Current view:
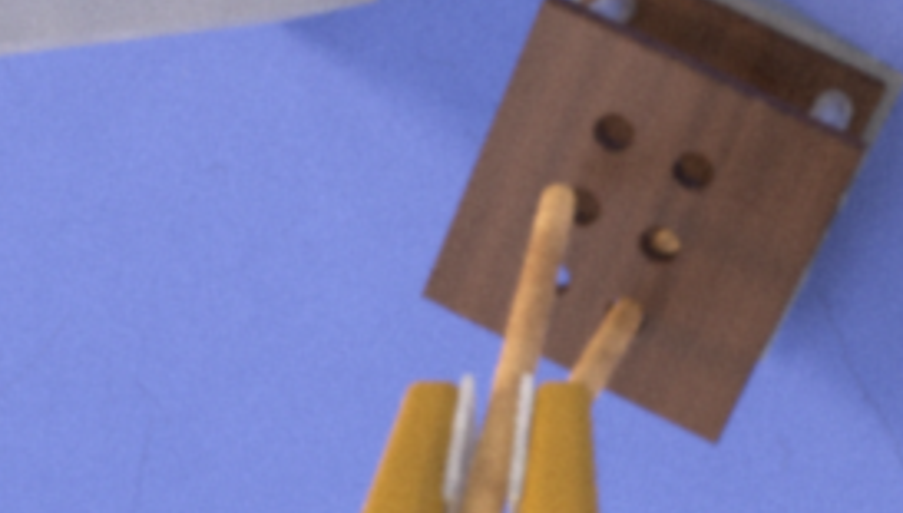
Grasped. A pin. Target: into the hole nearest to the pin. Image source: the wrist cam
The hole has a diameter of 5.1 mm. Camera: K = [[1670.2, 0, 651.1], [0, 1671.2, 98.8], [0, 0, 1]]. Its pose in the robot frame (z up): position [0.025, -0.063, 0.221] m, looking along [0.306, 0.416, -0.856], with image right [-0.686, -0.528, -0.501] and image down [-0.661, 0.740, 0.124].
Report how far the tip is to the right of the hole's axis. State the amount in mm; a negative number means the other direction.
-0.7

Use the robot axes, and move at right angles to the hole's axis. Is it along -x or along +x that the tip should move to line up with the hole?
-x

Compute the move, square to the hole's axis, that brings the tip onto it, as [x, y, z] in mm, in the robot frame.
[-2.6, 2.9, -0.7]

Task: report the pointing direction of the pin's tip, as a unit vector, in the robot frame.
[0.51, 0.03, -0.86]

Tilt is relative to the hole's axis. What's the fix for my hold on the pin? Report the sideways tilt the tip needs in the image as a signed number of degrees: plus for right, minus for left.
9.0°

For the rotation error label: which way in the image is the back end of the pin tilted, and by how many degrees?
Right, 9.0°

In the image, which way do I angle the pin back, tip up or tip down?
Tip down

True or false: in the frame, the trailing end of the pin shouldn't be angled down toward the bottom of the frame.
True

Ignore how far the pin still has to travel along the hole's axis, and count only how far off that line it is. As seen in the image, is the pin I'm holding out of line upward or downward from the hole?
upward

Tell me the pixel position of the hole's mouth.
(580, 207)

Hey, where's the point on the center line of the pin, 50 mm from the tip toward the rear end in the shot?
(499, 439)

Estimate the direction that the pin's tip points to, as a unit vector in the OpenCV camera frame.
[0.07, -0.42, 0.90]

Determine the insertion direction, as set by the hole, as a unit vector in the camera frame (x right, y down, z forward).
[0.23, -0.28, 0.93]

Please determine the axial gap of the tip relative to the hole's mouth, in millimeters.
7.4 mm

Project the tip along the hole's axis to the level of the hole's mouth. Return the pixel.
(575, 179)
